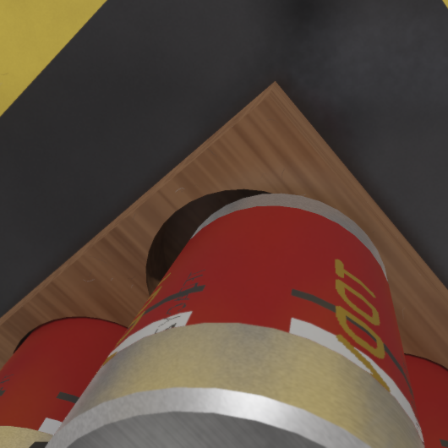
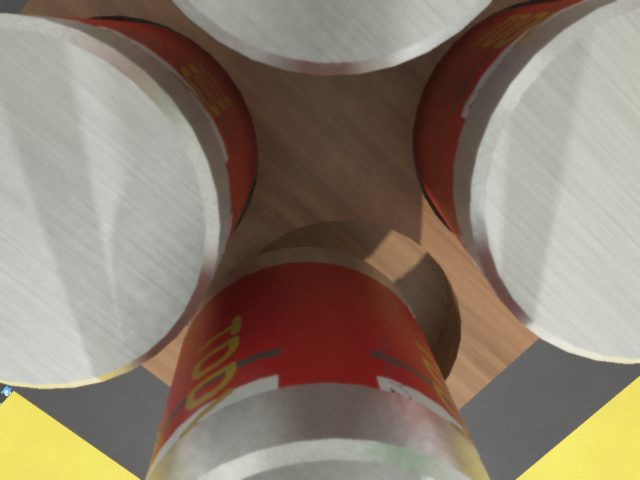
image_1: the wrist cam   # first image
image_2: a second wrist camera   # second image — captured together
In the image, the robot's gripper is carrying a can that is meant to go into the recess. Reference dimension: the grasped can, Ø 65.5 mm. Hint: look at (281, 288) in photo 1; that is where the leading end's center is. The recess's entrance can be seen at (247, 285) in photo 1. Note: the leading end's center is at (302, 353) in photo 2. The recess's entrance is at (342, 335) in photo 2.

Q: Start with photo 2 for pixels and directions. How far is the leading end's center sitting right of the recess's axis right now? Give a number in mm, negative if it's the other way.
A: -11.2
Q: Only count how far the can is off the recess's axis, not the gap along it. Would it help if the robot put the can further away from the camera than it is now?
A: No
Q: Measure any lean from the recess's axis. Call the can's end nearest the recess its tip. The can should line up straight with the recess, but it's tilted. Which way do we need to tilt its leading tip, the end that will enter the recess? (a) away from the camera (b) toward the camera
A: a
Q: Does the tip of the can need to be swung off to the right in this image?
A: Yes.
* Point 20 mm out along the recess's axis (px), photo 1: (239, 323)
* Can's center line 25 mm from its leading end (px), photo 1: (271, 337)
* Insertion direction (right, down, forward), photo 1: [0.08, -0.37, 0.93]
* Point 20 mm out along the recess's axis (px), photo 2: (344, 370)
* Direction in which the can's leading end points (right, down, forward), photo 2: [-0.08, -0.34, 0.94]
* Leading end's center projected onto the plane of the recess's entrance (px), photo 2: (303, 346)
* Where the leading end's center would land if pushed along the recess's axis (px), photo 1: (281, 281)
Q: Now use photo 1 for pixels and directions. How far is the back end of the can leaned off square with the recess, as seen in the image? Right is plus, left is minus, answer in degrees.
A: -4°
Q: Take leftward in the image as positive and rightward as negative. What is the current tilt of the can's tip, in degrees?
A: -4°
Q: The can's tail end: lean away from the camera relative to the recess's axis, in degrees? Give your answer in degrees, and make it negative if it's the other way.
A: -2
